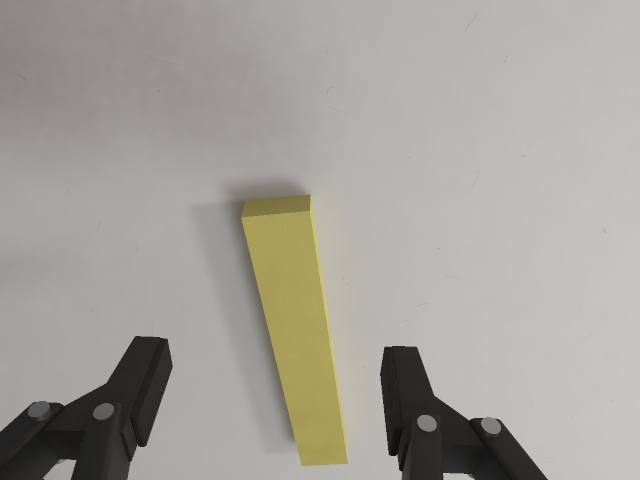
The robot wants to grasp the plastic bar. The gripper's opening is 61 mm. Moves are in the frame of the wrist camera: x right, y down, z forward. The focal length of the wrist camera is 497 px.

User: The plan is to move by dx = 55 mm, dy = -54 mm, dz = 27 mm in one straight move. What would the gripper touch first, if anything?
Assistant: Nothing

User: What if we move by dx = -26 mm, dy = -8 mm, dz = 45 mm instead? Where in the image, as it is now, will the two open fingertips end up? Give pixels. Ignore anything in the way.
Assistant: [138, 305] and [299, 311]

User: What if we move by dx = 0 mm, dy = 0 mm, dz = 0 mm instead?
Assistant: [170, 351] and [381, 359]

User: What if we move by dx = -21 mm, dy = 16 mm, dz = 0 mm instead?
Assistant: [97, 409] and [308, 416]

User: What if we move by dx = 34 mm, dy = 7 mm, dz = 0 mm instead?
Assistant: [287, 374] and [498, 382]

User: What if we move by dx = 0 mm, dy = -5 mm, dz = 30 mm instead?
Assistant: [196, 319] and [371, 325]

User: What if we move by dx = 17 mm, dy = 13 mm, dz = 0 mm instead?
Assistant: [229, 395] and [440, 403]

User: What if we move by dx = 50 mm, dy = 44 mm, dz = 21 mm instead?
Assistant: [342, 470] and [526, 477]
